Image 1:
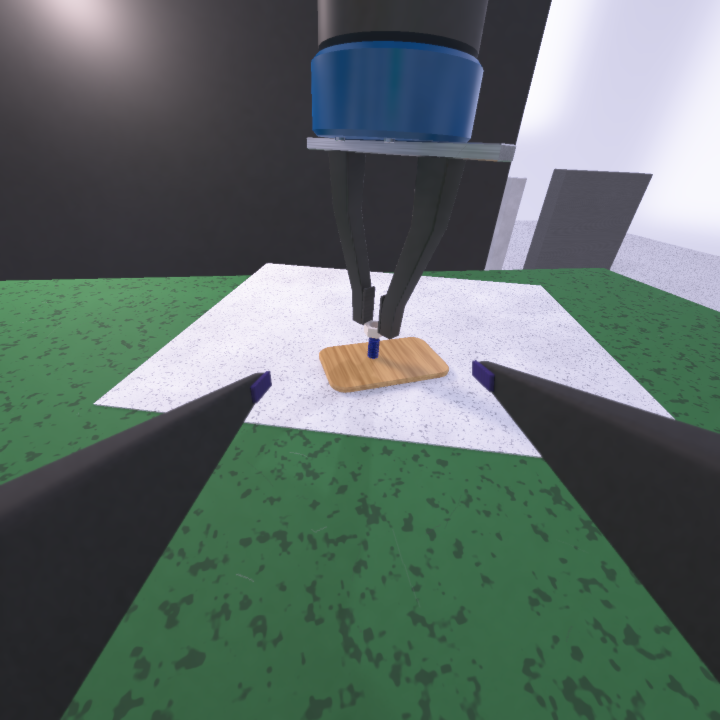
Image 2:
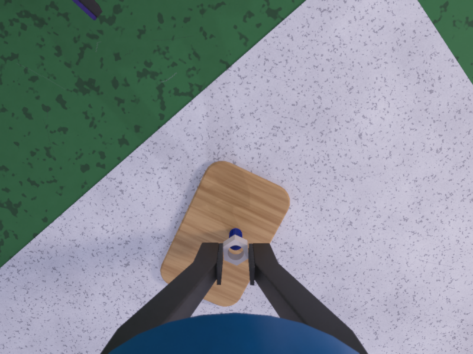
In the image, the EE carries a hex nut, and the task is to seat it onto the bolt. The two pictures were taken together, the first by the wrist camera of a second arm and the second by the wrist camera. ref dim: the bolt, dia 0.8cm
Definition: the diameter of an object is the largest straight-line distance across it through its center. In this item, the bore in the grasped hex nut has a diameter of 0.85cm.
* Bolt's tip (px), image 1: (374, 338)
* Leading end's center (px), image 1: (374, 333)
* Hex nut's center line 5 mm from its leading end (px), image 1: (374, 327)
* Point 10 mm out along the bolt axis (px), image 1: (375, 325)
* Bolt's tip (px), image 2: (235, 244)
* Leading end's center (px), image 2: (235, 247)
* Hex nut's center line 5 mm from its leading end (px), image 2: (235, 251)
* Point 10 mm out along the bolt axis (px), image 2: (235, 252)
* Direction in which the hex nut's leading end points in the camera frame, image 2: [0.01, -0.24, 0.97]
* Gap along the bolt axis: 3.8 mm
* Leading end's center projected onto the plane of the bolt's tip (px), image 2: (235, 244)
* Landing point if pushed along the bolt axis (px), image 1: (374, 338)
